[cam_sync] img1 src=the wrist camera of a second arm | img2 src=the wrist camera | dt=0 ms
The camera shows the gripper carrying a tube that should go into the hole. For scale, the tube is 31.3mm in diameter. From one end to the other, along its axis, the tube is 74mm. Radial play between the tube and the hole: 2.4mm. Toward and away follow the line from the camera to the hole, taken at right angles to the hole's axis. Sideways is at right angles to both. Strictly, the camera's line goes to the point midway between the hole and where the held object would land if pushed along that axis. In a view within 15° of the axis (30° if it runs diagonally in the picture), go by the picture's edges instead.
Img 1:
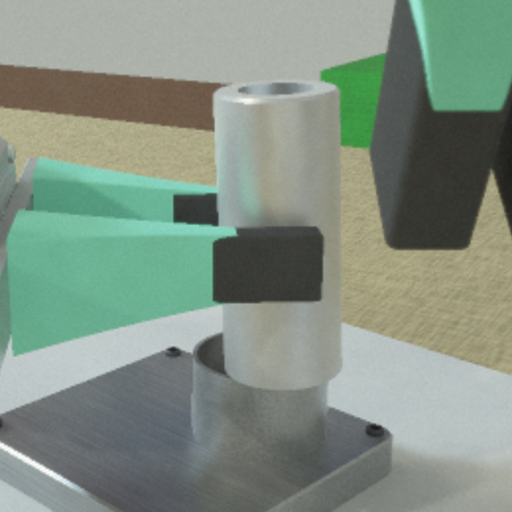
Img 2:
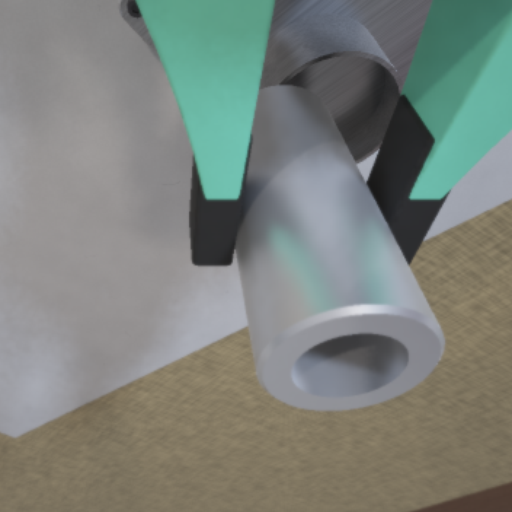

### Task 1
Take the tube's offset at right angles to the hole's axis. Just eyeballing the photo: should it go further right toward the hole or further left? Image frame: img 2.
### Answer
It should go further right.

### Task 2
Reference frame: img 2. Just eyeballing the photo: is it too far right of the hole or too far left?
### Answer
It's too far left.

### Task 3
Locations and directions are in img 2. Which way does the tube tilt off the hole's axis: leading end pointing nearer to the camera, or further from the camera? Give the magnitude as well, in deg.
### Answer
Further, 2°

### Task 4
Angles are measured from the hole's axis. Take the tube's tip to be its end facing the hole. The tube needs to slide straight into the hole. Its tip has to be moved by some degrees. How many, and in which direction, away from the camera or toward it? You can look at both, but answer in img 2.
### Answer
2 degrees, toward the camera.

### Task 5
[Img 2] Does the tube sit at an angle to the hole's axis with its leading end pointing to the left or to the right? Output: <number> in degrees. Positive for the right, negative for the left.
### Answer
-1
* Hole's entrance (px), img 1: (260, 353)
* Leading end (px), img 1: (283, 364)
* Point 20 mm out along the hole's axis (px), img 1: (261, 286)
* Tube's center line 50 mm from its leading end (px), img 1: (278, 182)
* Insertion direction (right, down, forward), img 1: [0.00, 0.96, 0.27]
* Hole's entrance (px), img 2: (331, 119)
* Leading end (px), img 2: (274, 138)
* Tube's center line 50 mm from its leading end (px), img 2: (316, 267)
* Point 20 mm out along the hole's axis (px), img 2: (350, 162)
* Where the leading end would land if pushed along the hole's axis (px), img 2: (272, 131)
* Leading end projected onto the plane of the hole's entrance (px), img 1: (282, 376)
